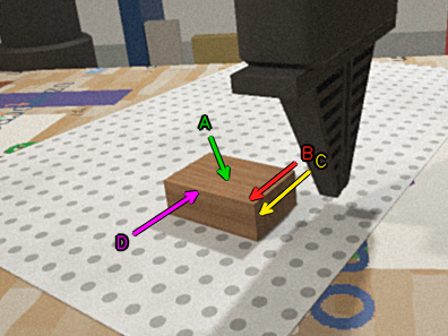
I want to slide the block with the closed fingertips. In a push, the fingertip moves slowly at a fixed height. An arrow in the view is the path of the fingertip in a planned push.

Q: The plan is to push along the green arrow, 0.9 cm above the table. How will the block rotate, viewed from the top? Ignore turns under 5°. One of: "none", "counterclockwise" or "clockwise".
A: counterclockwise
